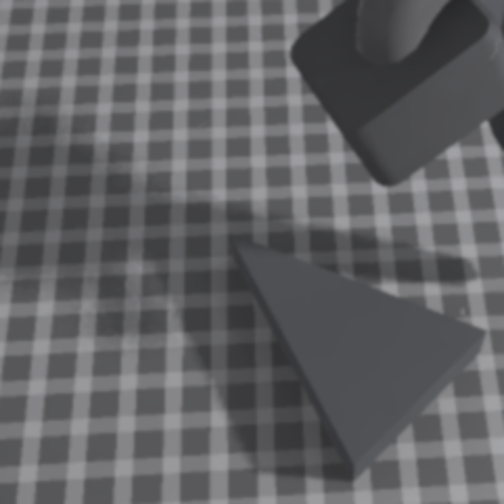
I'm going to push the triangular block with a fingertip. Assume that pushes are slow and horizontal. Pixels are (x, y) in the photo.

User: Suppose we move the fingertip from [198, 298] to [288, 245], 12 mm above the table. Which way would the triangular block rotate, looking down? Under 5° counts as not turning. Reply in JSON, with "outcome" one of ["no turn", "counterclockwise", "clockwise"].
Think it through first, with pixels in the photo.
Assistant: In the photo, it goes mostly right.
The center of mass is at [353, 349]. Projected to the push's height, it's at [354, 345].
The push's line passes above the center of mass.
Pushing right, above the center of mass, turns it clockwise.
Answer: {"outcome": "clockwise"}
